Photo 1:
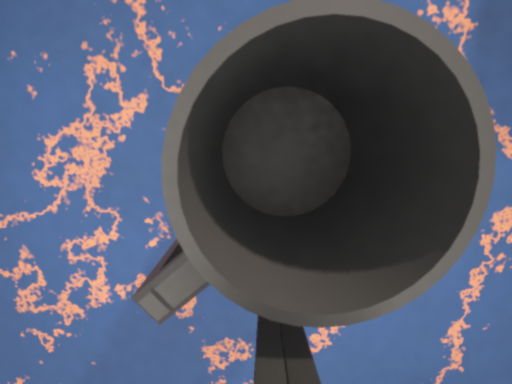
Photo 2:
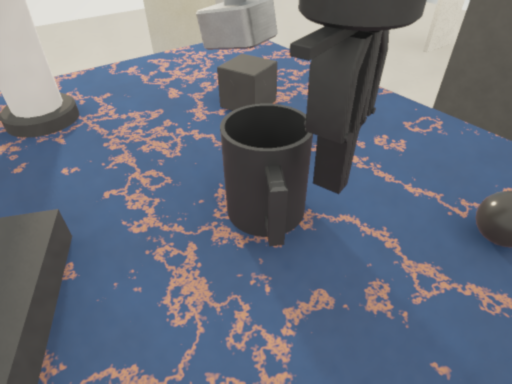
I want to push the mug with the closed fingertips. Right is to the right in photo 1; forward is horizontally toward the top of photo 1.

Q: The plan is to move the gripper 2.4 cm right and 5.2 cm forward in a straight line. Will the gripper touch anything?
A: Yes.
